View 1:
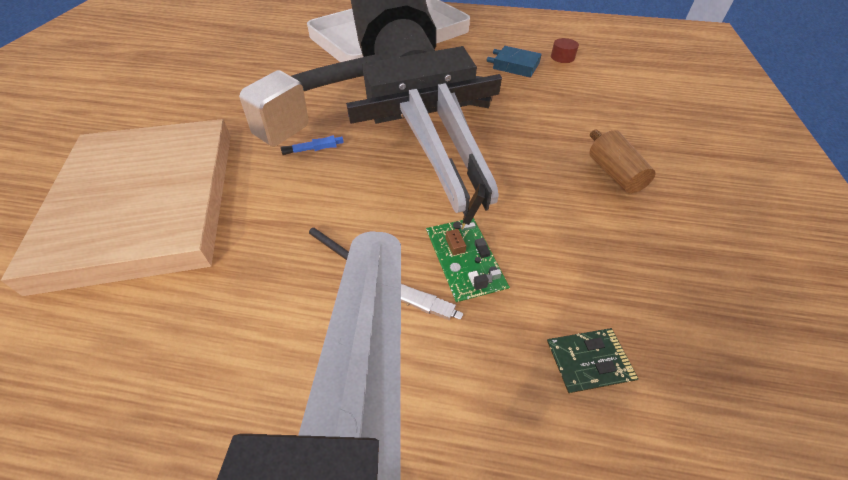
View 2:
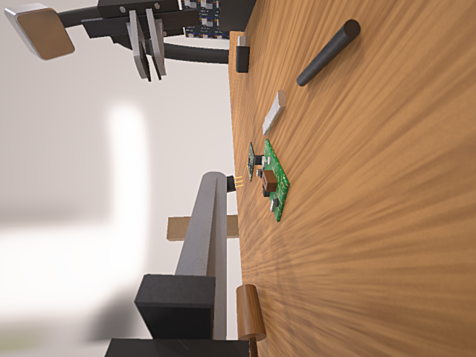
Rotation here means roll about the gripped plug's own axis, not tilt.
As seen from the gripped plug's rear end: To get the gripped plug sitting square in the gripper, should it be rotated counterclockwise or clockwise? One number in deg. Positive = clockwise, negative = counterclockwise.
-30
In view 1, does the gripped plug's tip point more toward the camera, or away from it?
Away
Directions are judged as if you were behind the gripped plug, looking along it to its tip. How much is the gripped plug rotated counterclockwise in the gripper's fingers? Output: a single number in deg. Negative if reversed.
-30
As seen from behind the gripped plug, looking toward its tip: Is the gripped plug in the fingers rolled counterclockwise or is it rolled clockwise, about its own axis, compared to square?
Clockwise
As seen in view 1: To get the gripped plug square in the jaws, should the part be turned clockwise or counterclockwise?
Counterclockwise
